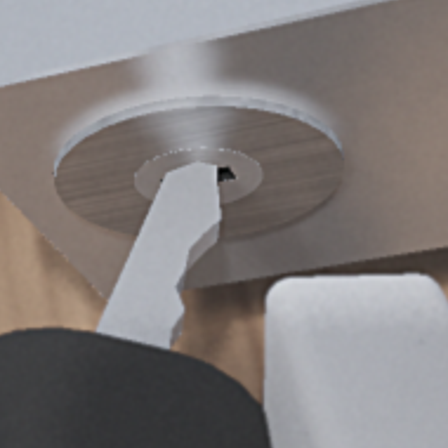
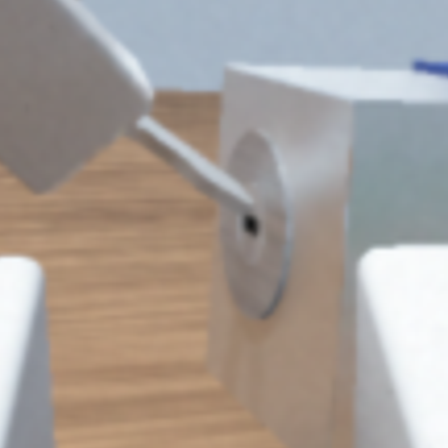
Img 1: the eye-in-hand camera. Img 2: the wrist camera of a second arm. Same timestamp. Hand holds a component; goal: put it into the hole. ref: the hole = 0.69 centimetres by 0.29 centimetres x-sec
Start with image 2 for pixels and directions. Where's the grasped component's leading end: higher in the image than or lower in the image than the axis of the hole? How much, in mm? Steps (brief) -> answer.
Tip at [248, 209], hole at [250, 224]
Gap along the axis ≈ 1.0 mm
Pushed straight in, it lands at [255, 209]
Its miss has a component of 14.8 px toward the top of the picture
Scale that way ≈ 6.81 px/mm
Offset = 14.8 / 6.81 = 2.2 mm
=> 2.2 mm higher
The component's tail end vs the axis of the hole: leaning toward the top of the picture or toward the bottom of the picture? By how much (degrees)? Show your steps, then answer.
Tip at [248, 209]
20 mm back along its center line: [140, 130]
If it were straight, that would be at [116, 209]
The difference has a component of 79.2 px toward the top of the picture
At about 7.01 px/mm, that's 79.2 / 7.01 = 11.3 mm
Its tail end leans asin(11.3 / 20) = 34° that way, so its tip points toward the bottom of the picture
=> 34° up
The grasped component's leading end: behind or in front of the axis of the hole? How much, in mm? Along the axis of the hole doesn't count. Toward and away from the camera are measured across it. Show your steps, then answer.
Image 2: tip at [248, 209], hole at [250, 224]
Image 1: tip at [205, 174], hole at [198, 178]
Let g be the gap along the axis, d the offset away from image 2's camera, and s the offset downward in image 2
s ≈ -2.2 mm
In image 2 it looks 0.3 mm out along the axis: 0.94 g + 0.35 d = 0.3
In image 1 it looks 0.7 mm across the axis (right is positive): -0.9 d + 0.45 s = 0.7
Solving: g = 1.0 mm, d = -1.9 mm
=> 1.9 mm in front
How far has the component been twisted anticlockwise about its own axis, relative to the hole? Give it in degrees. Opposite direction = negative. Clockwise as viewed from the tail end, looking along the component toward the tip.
-21
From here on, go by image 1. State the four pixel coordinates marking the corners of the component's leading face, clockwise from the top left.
[197, 161], [217, 165], [214, 186], [194, 182]
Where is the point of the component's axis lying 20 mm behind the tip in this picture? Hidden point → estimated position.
[155, 298]
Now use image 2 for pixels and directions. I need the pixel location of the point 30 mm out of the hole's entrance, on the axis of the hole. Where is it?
[51, 224]
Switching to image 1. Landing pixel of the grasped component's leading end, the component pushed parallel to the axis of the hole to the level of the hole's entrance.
[204, 164]
